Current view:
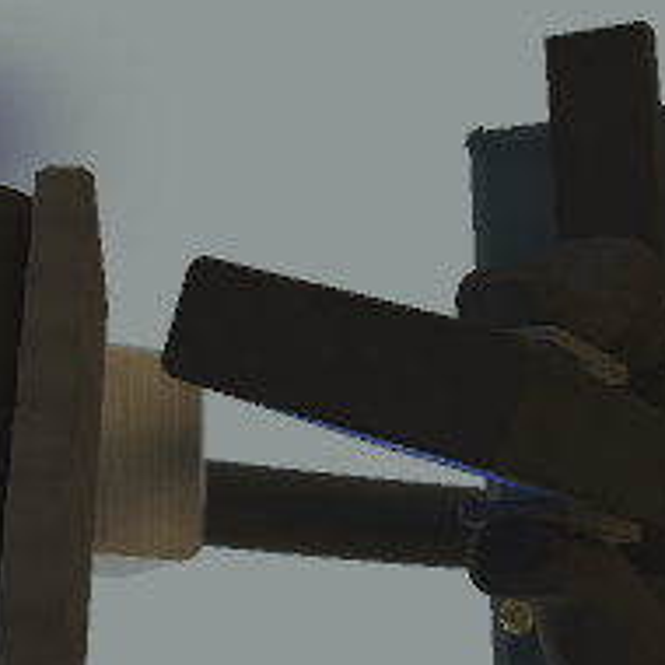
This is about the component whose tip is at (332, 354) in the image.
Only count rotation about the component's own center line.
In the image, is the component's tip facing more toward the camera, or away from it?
toward
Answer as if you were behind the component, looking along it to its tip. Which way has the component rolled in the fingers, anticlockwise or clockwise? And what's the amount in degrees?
anticlockwise, 18°
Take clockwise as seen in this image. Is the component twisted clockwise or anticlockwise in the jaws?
clockwise
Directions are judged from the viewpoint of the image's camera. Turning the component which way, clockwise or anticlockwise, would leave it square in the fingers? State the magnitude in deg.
anticlockwise, 18°
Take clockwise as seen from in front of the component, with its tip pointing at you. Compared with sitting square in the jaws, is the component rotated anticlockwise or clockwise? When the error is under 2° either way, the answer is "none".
clockwise
